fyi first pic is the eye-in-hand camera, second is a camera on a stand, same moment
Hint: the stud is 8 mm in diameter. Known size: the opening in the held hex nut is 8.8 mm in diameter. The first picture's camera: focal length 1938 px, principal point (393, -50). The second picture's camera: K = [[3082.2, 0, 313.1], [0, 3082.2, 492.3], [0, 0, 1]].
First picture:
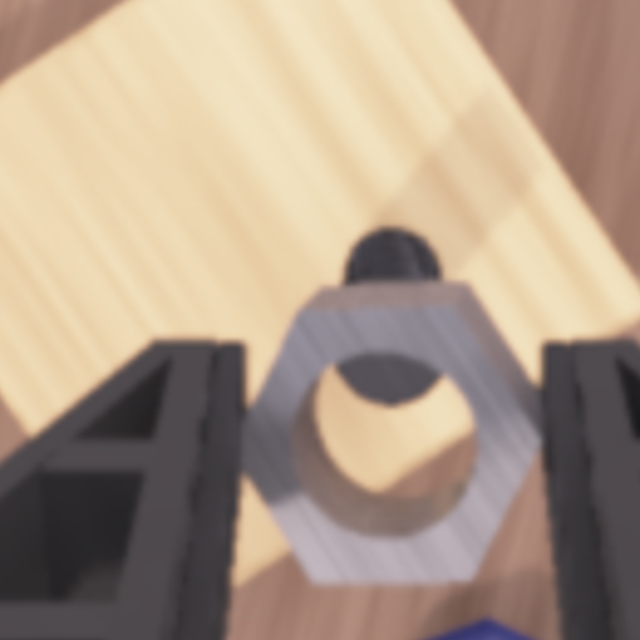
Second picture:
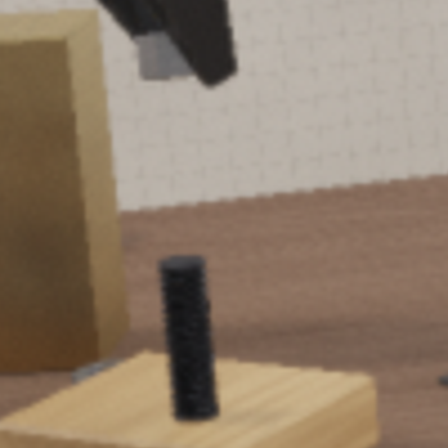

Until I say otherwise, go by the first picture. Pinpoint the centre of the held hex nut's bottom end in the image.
(403, 409)
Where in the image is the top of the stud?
(391, 350)
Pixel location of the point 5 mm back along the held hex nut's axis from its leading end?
(388, 435)
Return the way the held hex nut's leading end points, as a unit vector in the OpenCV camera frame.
[0.14, -0.01, 0.99]
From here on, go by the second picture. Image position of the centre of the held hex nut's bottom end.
(188, 75)
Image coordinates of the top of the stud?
(181, 260)
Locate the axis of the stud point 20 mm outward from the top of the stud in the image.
(169, 135)
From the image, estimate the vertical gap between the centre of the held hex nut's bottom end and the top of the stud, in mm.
28.9 mm
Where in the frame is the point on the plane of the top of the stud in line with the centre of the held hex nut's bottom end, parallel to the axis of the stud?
(204, 257)
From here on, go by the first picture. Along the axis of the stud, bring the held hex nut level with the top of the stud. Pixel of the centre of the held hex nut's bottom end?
(401, 293)
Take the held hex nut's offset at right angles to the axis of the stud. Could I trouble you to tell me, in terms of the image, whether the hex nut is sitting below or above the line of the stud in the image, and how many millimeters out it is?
Above, 3.7 mm
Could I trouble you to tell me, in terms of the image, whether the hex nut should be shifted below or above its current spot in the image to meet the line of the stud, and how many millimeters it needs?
Below, 3.7 mm
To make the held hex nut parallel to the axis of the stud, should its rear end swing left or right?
Right
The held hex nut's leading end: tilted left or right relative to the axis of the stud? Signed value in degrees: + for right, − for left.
+8.3
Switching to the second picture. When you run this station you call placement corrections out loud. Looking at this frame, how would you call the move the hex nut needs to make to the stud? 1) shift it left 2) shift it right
1
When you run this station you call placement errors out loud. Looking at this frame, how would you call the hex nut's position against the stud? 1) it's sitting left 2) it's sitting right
2
